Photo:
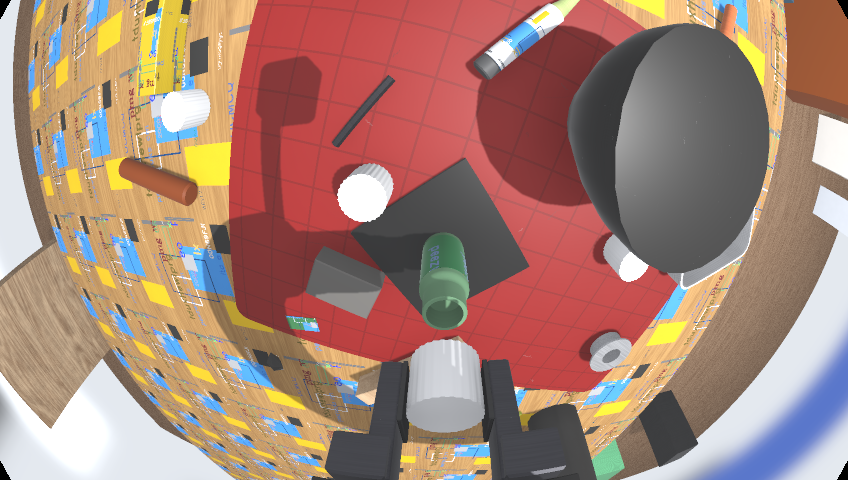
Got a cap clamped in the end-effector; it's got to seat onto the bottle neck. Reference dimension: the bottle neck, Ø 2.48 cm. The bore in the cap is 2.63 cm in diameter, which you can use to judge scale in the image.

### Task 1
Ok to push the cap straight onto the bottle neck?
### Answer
Yes. It's lined up and straight, so slide it straight on.
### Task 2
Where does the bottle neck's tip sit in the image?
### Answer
[444, 314]
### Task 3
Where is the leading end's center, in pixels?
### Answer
[445, 362]
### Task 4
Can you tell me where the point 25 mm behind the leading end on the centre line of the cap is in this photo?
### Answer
[445, 408]
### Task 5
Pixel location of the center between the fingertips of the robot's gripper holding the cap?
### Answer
[445, 375]
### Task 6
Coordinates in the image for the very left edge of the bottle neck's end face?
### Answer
[422, 315]
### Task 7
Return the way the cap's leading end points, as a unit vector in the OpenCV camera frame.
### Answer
[0.04, -0.46, 0.89]
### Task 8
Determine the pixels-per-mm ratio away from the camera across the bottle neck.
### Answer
1.4
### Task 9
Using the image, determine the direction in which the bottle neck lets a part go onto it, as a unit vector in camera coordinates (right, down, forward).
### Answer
[0.04, -0.46, 0.89]
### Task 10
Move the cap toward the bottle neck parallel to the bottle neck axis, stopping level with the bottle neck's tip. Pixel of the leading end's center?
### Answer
[444, 314]
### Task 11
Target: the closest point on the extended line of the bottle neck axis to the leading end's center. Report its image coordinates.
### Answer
[445, 362]
